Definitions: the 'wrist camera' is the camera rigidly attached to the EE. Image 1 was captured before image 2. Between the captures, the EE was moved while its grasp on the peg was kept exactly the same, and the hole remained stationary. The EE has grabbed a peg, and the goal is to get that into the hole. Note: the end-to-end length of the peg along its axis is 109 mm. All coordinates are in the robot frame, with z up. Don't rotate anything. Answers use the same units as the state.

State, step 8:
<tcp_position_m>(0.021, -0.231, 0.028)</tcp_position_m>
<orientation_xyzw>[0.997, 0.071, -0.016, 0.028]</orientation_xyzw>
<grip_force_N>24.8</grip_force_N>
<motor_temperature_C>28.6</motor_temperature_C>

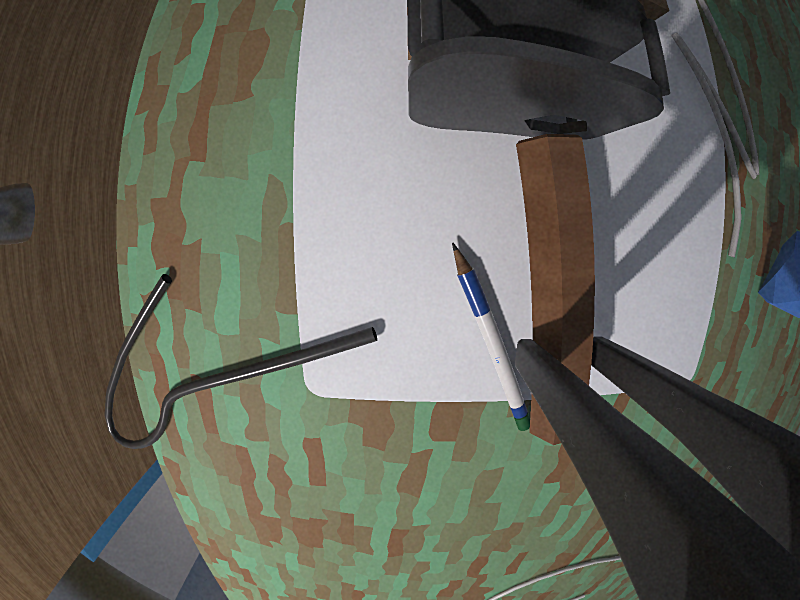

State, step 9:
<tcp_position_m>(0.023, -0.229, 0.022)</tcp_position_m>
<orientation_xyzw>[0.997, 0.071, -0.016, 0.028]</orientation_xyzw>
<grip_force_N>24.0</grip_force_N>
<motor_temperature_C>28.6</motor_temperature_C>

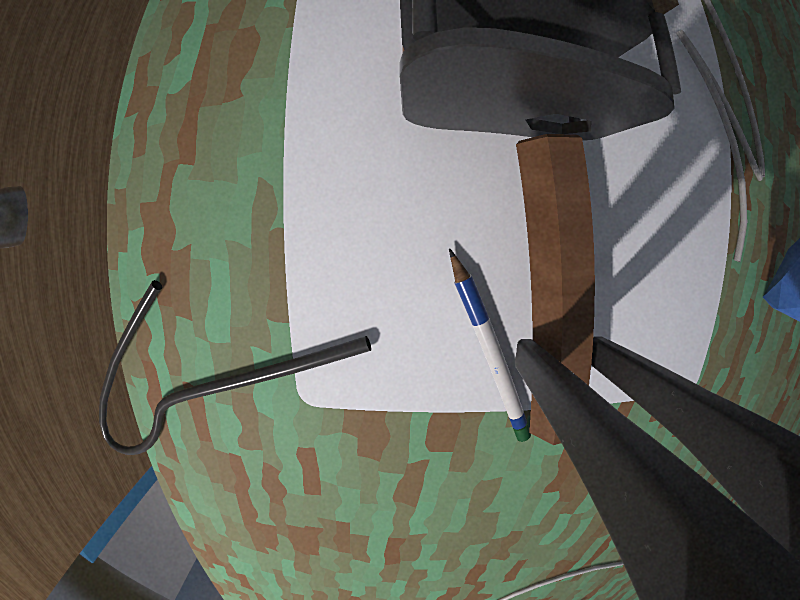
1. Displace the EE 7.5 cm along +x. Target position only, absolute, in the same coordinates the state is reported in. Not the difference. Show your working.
Now at (0.023, -0.229, 0.022)
Move by (0.075, 0.000, 0.000)
x: 0.023 + 0.075 = 0.098
y: -0.229 + 0.000 = -0.229
z: 0.022 + 0.000 = 0.022
Answer: (0.098, -0.229, 0.022)
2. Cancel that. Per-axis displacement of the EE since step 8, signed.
(0.002, 0.002, -0.006)
